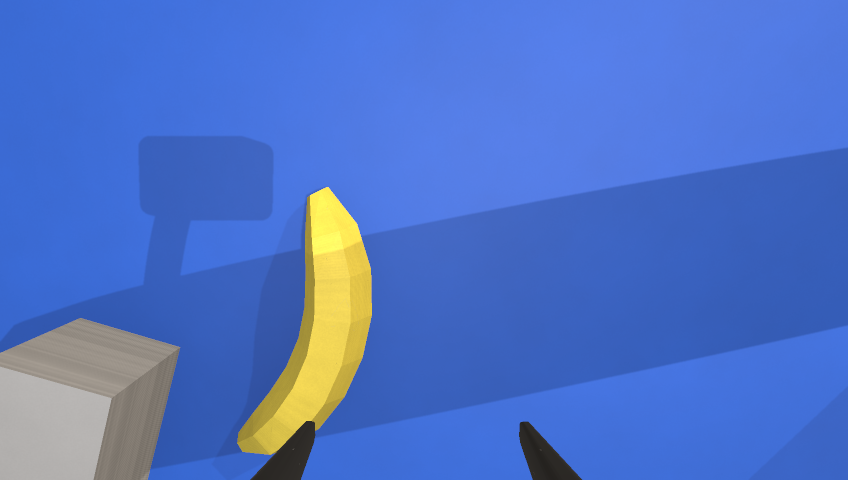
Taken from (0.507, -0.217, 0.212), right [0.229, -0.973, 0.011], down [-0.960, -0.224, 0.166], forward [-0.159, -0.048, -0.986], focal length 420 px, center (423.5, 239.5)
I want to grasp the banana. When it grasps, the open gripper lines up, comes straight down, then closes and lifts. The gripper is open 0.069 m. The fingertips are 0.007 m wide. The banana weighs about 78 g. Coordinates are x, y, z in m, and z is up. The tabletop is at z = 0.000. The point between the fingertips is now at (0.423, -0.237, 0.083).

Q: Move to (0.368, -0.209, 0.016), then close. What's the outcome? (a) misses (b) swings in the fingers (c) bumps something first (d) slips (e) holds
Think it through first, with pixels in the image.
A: Open fingertips: (272, 434) and (407, 434)
Their height above the table: 0.016 m
Way in: a finger hits the banana at (266, 439).
Answer: c

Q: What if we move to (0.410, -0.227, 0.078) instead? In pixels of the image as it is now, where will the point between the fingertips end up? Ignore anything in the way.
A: (383, 448)

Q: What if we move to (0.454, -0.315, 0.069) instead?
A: (646, 373)

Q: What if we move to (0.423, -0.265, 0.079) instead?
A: (496, 439)

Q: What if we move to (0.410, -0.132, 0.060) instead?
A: (143, 368)
